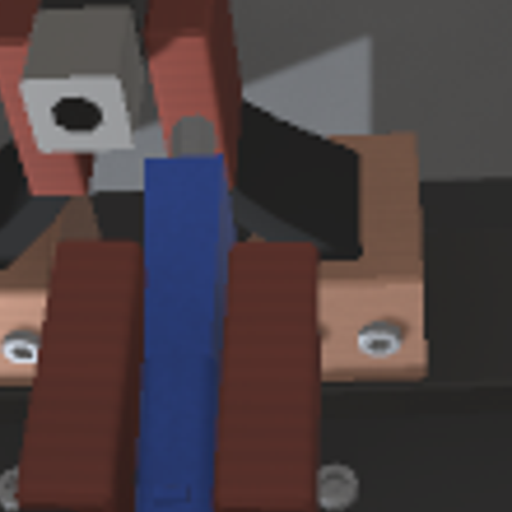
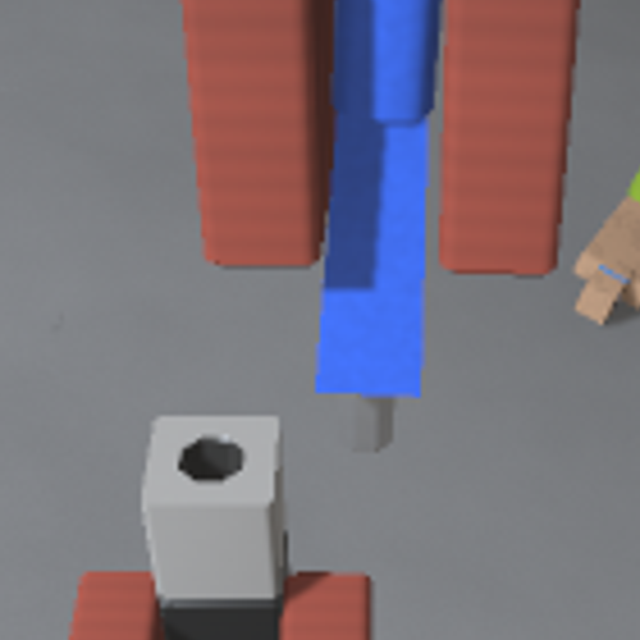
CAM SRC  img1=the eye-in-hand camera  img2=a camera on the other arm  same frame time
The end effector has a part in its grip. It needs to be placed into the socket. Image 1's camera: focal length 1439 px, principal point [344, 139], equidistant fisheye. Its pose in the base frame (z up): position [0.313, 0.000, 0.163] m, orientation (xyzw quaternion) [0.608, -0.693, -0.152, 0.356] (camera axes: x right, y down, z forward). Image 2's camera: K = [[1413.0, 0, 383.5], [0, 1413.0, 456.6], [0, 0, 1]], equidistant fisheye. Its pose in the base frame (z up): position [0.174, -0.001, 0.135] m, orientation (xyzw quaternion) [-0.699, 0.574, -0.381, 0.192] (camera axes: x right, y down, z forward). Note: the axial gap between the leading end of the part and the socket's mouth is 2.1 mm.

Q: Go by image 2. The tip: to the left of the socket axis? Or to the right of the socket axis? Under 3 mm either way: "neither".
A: right
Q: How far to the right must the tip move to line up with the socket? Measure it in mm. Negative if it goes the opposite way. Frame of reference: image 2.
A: -9
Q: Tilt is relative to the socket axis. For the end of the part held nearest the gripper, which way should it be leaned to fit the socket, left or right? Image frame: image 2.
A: left
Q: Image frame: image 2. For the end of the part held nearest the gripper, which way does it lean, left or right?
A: right
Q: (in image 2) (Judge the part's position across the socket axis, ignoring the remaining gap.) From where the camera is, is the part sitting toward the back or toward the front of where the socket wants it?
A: front
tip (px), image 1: [193, 129]
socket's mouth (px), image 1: [77, 115]
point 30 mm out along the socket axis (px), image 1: [20, 437]
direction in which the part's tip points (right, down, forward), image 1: [-0.05, -0.71, 0.70]
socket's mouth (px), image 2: [211, 459]
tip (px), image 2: [364, 435]
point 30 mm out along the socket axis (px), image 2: [165, 9]
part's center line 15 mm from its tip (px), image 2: [375, 228]
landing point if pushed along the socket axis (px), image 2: [365, 460]
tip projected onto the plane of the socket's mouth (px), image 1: [195, 111]
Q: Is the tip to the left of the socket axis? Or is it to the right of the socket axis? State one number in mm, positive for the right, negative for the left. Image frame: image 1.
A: +9
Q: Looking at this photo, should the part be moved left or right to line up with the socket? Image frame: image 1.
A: It should be moved left.
